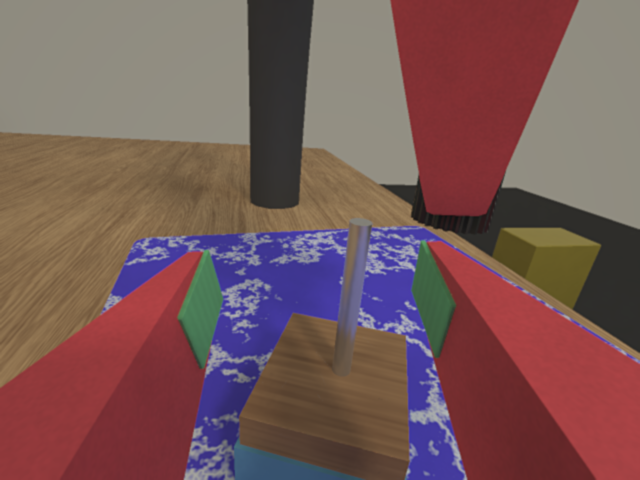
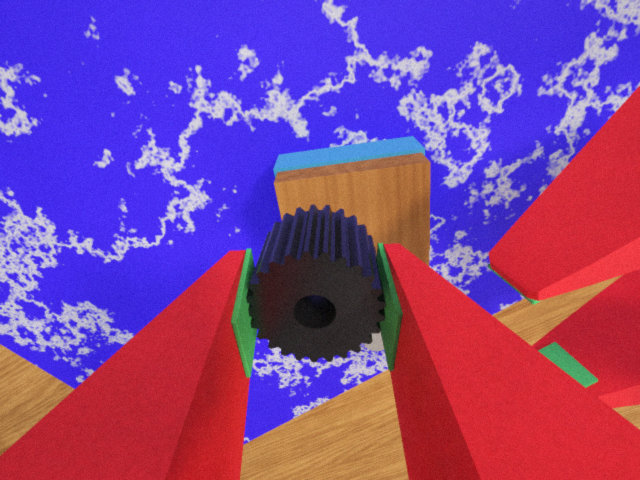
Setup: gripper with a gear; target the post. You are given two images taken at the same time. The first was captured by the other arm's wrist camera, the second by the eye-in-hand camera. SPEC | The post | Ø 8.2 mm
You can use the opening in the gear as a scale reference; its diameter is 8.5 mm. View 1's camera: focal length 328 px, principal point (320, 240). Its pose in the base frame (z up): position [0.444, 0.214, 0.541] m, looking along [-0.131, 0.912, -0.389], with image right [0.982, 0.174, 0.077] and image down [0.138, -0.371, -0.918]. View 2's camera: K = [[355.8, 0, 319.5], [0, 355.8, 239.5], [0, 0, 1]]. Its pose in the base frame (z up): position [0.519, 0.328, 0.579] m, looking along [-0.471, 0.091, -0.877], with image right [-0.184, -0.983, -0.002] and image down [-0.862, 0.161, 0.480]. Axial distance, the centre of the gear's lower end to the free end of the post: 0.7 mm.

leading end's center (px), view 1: (448, 221)
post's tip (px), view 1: (361, 221)
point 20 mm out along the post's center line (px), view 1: (368, 165)
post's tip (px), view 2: (377, 341)
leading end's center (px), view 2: (319, 255)
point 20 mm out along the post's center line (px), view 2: (389, 401)
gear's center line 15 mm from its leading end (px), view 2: (316, 292)
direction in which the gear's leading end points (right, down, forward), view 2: [0.04, -0.48, 0.88]
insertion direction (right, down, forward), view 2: [0.00, -0.48, 0.88]
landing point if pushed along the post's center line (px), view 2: (319, 254)
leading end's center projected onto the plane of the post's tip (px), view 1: (448, 223)
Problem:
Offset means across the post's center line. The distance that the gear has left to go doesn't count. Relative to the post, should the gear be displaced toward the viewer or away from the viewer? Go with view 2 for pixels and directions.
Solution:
Away from the viewer
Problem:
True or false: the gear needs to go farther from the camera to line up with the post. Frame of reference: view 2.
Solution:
True
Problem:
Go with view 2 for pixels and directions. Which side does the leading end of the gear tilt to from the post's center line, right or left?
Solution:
right
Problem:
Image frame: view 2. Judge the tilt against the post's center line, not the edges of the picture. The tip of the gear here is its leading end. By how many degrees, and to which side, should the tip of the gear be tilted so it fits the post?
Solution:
2° to the left
